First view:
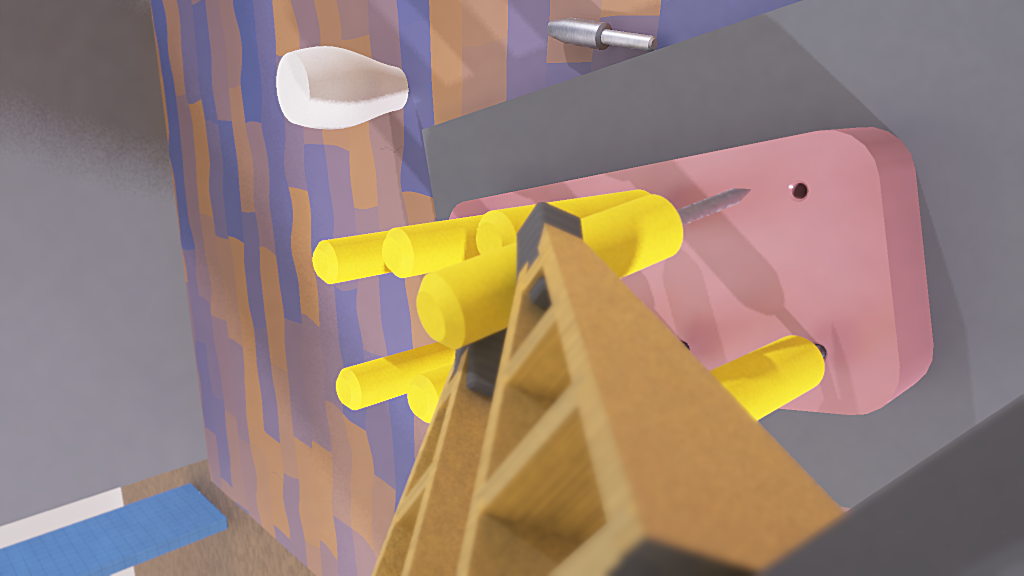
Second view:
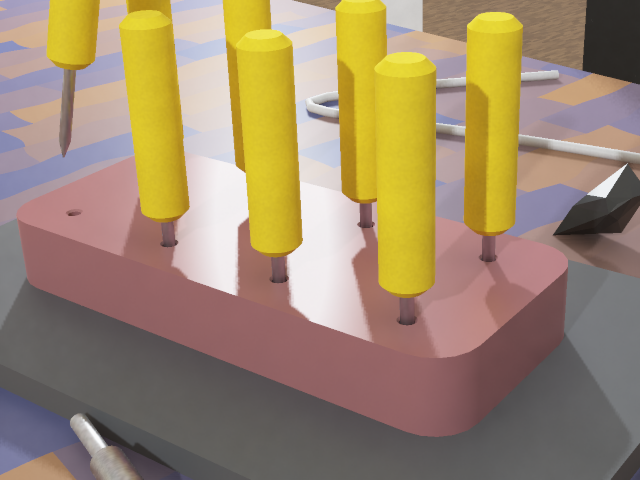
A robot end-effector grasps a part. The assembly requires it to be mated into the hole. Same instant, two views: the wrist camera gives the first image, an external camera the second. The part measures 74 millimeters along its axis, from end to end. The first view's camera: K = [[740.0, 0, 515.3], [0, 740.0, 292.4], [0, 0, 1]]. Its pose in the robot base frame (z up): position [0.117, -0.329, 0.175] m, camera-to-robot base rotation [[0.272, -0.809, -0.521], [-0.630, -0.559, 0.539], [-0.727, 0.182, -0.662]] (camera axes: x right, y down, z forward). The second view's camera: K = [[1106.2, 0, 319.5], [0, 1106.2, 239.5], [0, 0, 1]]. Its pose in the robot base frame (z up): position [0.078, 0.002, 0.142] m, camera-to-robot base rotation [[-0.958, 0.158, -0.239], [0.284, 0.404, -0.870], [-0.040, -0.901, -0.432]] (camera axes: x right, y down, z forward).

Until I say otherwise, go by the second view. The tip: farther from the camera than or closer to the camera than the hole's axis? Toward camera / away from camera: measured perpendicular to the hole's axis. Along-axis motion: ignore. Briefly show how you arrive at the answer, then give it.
The second view: tip at [63, 157], hole at [74, 212]
The first view: tip at [749, 190], hole at [798, 191]
Let g be the gap along the axis, d the offset away from the second view's camera, and s the offset to the right in the second view
s ≈ -0.6 mm
In the second view it looks 14.2 mm out along the axis: 0.92 g + 0.39 d = 14.2
In the first view it looks 8.6 mm out along the axis: 0.45 g - 0.67 d + 0.59 s = 8.6
Solving: g = 16.4 mm, d = -2.3 mm
So: Closer
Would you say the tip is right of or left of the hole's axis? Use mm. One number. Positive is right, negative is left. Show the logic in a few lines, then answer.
Tip at [63, 157], hole at [74, 212]
Gap along the axis ≈ 16.5 mm
Pushed straight in, it lands at [72, 216]
Its miss has a component of 2.3 px left
Scale that way ≈ 3.92 px/mm
Offset = 2.3 / 3.92 = 0.6 mm
So: -0.6
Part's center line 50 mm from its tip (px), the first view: [555, 266]
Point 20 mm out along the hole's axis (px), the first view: [748, 200]
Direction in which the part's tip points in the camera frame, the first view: [0.79, -0.32, 0.53]
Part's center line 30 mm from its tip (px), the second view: [71, 42]
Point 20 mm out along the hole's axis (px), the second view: [63, 140]
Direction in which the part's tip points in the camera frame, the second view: [-0.16, 0.90, 0.41]
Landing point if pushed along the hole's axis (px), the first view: [790, 183]
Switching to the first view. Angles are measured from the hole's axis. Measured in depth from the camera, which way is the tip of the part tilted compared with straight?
Toward the camera
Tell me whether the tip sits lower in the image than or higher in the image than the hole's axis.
Higher
